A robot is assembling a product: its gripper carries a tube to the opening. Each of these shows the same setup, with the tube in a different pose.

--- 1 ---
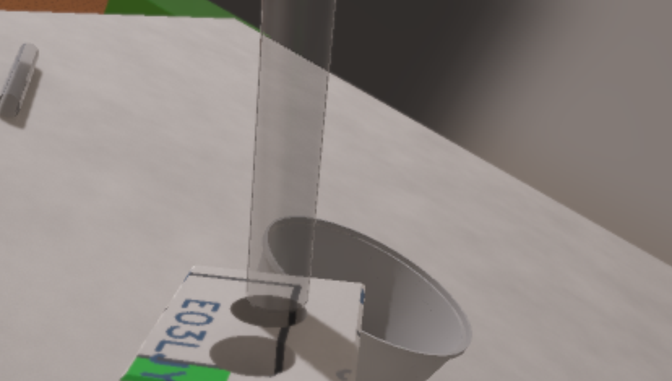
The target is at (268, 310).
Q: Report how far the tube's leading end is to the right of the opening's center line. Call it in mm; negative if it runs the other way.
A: 1.5
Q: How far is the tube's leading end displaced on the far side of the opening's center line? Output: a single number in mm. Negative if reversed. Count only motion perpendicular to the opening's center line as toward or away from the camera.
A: -1.2
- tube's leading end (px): (276, 301)

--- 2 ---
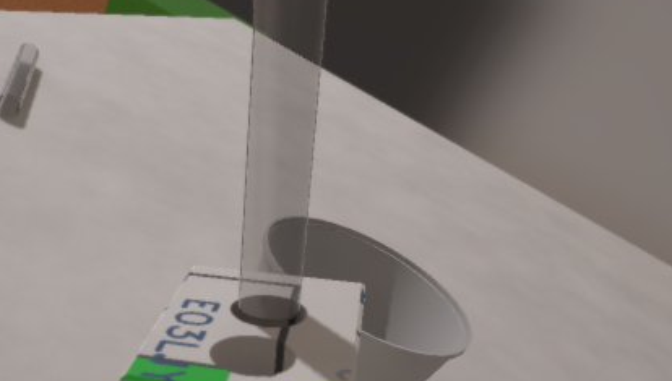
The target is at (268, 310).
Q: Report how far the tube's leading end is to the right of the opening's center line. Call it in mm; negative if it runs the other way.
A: 0.0
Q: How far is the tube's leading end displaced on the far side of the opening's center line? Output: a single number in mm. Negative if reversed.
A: 0.0
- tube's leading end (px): (268, 310)

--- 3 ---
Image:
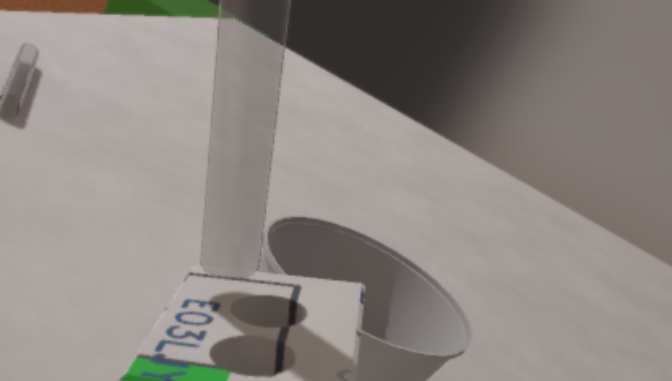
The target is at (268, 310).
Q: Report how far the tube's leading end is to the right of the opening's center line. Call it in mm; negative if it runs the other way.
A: -9.2
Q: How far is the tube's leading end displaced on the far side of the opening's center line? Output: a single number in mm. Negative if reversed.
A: 6.4
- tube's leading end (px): (229, 268)

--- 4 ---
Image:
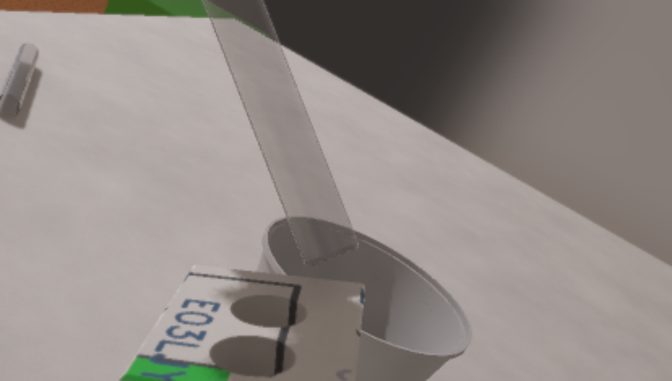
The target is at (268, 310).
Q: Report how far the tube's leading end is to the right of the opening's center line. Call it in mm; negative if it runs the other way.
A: 13.3
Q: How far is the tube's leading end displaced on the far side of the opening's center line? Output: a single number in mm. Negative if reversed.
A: 20.6
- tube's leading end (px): (332, 257)

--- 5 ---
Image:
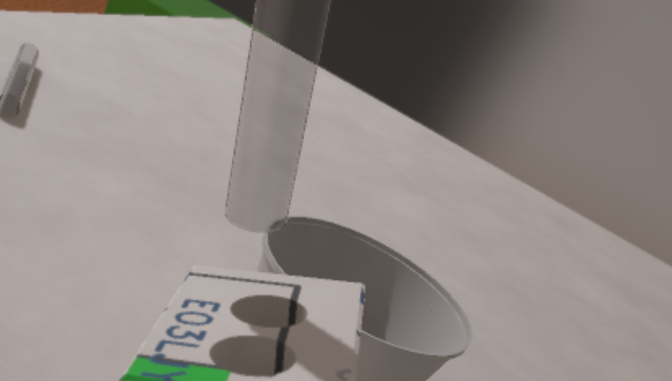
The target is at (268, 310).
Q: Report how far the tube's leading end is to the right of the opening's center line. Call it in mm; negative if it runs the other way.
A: -4.2
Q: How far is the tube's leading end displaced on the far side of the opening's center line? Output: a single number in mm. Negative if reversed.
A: 3.0
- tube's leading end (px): (255, 219)

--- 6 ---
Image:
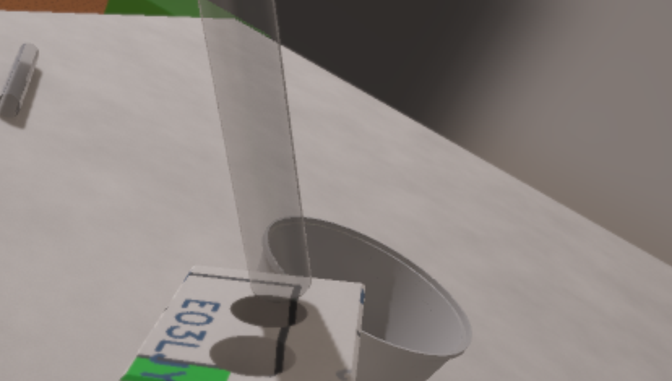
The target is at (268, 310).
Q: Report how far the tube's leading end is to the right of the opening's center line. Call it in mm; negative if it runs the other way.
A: 2.5
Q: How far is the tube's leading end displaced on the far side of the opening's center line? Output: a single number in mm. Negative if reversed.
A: 4.4
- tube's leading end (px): (281, 286)

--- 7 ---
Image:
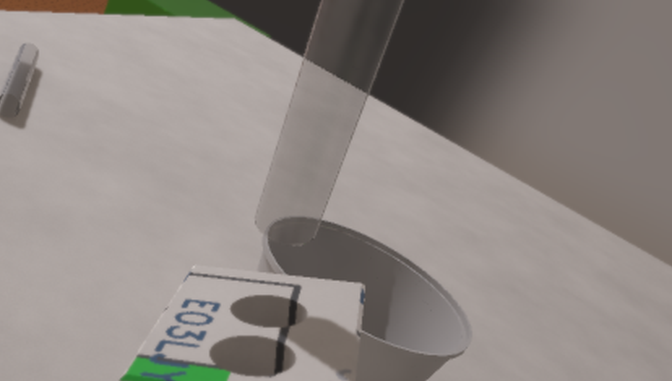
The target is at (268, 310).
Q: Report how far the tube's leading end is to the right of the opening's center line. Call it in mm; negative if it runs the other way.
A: 2.0
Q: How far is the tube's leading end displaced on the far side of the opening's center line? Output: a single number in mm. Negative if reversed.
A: 1.8
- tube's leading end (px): (284, 228)

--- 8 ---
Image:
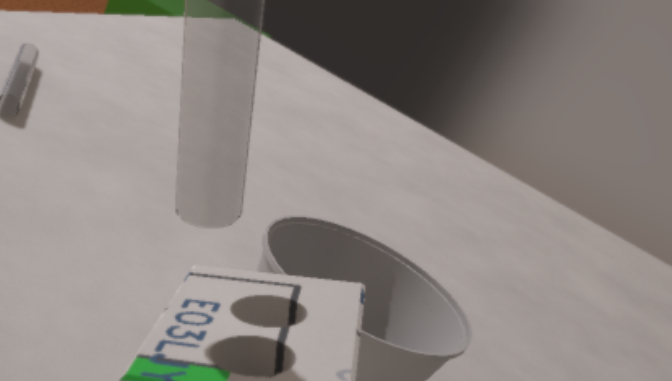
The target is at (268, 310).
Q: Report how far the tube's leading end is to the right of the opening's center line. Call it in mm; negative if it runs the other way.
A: -13.5
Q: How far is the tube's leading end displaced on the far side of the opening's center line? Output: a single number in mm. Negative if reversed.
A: -7.9
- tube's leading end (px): (208, 213)
